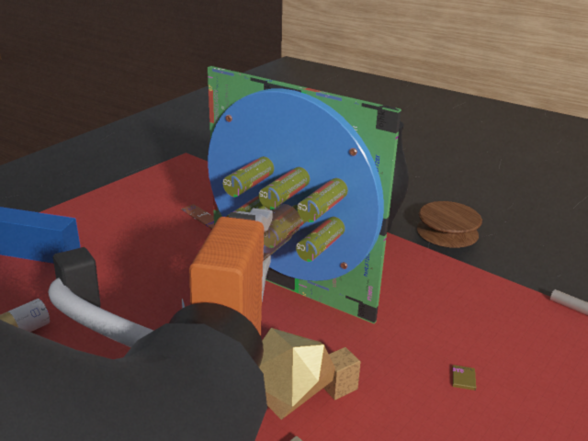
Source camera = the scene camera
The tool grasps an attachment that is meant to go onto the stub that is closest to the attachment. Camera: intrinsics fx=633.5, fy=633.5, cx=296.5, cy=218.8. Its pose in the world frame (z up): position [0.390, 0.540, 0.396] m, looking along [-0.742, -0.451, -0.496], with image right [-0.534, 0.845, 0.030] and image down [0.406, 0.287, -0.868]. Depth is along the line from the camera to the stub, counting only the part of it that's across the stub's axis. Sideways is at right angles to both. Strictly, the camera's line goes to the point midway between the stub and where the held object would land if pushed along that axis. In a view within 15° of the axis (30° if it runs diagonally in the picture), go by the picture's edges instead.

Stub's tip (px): [307, 211]
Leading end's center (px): [288, 218]
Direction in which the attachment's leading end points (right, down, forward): [0.55, -0.44, 0.71]
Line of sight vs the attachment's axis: 45.4°
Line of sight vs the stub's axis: 40.9°
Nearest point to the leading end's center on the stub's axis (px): [288, 226]
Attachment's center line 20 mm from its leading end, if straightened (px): [274, 228]
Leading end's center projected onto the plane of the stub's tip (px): [307, 203]

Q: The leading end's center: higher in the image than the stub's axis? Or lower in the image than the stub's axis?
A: Higher

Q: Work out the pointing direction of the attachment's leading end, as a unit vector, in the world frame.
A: [-1.00, 0.02, 0.04]

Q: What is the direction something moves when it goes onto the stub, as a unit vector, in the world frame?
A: [-1.00, 0.00, 0.00]

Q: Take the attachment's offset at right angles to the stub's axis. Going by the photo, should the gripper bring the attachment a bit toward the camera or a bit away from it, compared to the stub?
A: A bit away from the camera, 5.4 mm.

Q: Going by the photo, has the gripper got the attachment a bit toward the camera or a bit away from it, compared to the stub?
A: A bit toward the camera, 5.4 mm.
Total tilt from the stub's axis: 2.8°
